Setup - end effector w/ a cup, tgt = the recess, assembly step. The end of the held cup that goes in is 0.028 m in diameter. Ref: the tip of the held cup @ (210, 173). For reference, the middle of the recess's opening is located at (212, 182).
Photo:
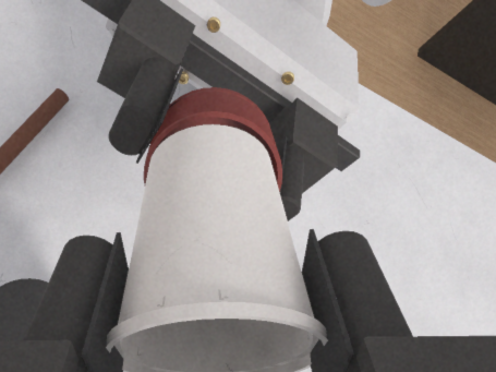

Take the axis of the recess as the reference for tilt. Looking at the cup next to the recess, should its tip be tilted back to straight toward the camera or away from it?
Its tip should be tilted back away from the camera.
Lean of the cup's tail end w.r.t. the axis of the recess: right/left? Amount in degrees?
right, 1°
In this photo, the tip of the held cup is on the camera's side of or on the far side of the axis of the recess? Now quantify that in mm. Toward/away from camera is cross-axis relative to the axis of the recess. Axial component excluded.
camera's side, 15 mm
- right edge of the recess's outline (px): (277, 181)
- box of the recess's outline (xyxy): [148, 117, 277, 234]
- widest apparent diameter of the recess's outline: 130 px
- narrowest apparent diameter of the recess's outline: 117 px
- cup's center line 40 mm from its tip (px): (216, 339)
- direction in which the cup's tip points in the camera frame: [-0.02, -0.86, 0.51]
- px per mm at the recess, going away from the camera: 3.0
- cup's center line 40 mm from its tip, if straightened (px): (210, 294)
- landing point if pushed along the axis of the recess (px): (210, 134)
